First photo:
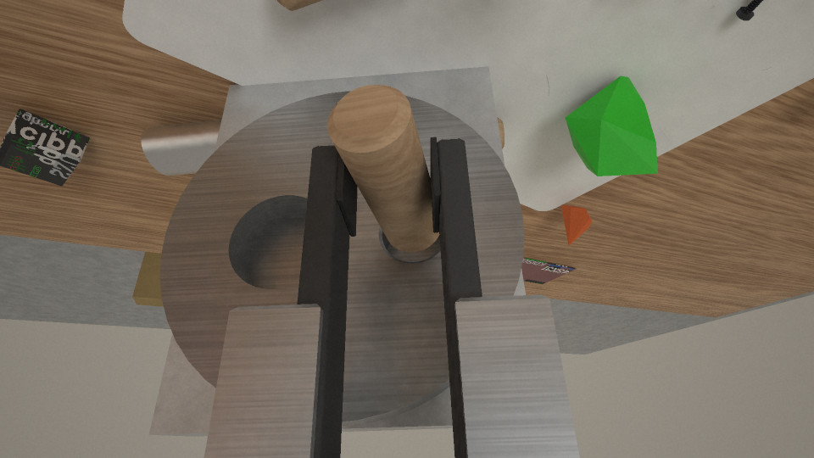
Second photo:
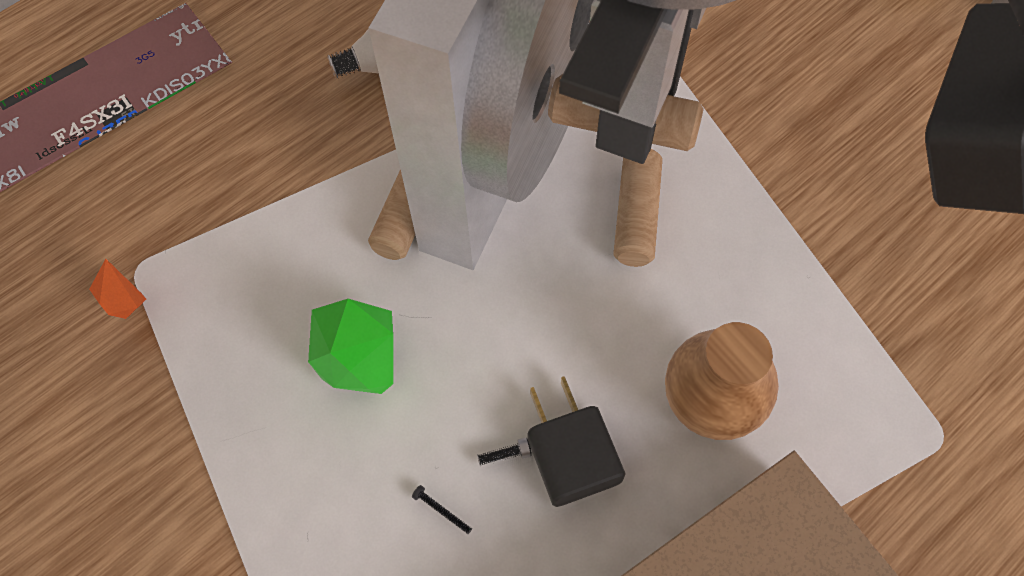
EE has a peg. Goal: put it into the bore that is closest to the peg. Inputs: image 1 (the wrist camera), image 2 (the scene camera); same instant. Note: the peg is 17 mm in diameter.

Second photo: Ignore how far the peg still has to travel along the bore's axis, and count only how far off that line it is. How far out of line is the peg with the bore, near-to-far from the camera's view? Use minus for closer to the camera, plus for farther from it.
-1 mm
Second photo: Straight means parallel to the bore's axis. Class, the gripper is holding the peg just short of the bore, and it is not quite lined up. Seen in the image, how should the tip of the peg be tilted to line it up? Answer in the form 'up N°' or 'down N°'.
up 6°
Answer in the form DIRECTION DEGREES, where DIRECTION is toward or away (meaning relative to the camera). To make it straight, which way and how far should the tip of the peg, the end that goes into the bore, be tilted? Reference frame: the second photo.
away 4
